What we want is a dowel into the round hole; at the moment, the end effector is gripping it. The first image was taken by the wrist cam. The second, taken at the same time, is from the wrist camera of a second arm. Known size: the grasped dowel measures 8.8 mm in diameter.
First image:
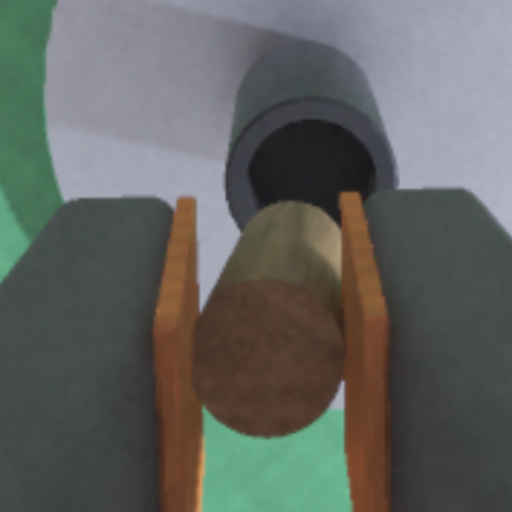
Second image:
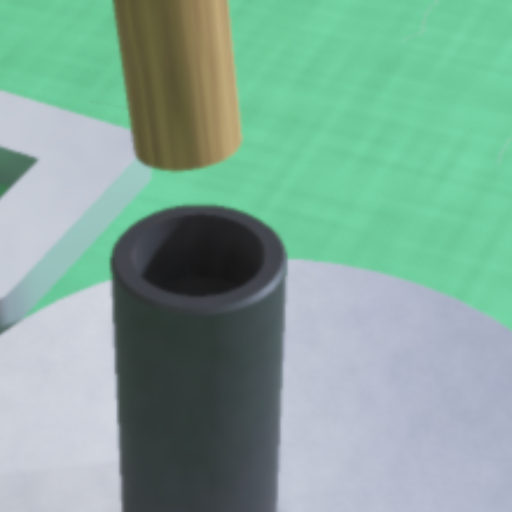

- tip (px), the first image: [291, 257]
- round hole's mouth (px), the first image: [311, 183]
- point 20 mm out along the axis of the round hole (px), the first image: [318, 254]
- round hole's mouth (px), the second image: [198, 254]
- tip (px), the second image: [187, 144]
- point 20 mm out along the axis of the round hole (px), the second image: [198, 49]
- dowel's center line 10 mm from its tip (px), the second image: [173, 26]
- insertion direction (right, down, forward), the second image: [0.03, 0.64, 0.77]
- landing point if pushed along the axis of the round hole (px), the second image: [188, 275]
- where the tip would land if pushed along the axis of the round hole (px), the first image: [290, 210]
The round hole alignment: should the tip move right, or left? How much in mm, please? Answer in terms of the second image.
0.9 mm right
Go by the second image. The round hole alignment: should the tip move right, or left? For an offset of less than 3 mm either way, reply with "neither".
neither
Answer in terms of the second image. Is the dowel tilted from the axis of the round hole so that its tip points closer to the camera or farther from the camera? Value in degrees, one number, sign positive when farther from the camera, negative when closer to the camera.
-7
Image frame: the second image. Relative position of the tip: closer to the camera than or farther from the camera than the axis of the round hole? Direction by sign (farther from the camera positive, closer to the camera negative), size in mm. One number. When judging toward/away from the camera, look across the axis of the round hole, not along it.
-2.9
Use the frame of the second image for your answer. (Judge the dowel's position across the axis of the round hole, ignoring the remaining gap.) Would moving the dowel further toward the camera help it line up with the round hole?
No
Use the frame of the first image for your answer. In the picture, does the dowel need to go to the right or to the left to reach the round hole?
It needs to go to the right.
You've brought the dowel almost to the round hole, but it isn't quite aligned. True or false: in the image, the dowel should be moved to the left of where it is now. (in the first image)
False
